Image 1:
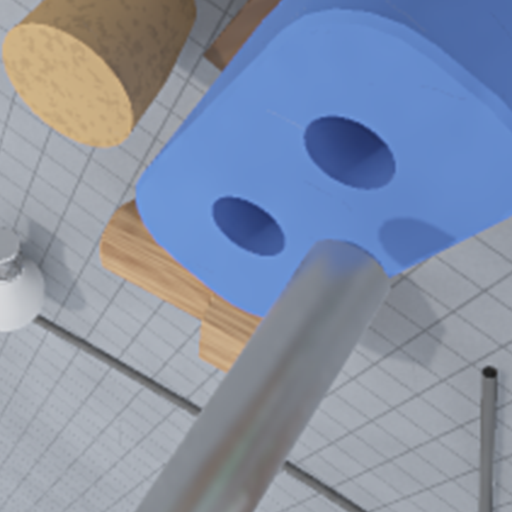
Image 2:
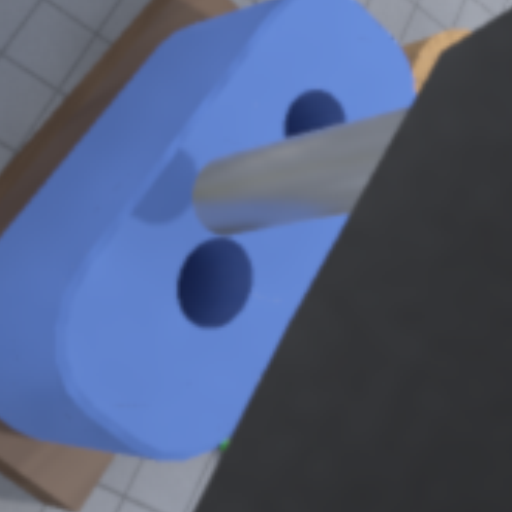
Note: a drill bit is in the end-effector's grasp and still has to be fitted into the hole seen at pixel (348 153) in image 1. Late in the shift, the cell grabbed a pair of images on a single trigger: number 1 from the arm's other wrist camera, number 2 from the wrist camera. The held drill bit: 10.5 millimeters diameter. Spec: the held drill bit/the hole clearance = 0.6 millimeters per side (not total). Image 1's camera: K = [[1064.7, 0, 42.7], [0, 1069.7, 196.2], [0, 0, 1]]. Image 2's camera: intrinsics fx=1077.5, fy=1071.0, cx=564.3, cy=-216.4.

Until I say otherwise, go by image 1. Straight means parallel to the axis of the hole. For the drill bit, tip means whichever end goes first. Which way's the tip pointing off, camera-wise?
Toward the camera.
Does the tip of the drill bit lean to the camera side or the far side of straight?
It leans to the camera side, by 3°.
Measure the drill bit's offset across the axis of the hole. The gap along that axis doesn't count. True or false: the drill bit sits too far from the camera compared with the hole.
True
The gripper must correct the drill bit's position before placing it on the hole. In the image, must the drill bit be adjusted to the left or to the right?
To the left
